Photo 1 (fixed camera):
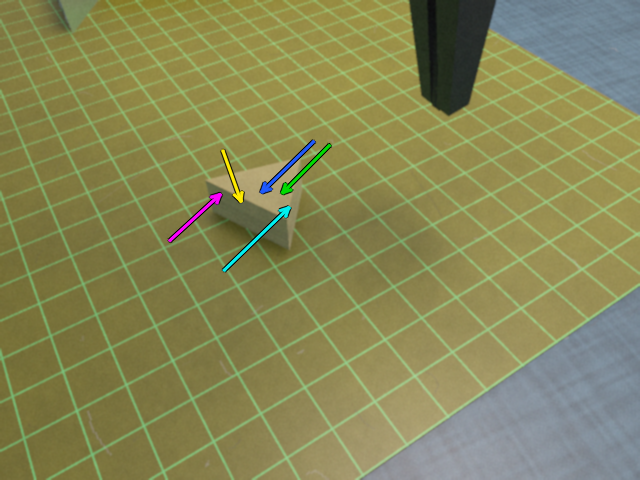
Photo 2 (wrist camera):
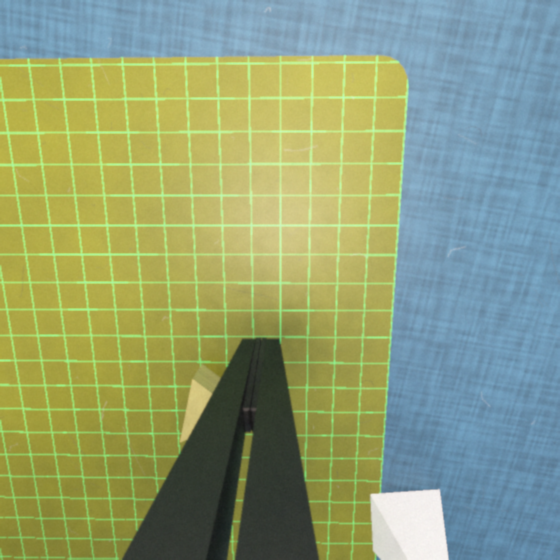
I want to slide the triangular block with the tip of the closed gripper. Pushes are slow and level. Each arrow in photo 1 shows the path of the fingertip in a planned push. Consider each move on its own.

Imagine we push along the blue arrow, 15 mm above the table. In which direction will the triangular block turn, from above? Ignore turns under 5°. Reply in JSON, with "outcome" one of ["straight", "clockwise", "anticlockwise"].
{"outcome": "clockwise"}

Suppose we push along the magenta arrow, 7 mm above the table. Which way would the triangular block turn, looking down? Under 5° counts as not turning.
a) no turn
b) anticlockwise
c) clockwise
c

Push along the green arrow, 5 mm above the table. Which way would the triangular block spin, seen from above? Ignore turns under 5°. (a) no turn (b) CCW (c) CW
c
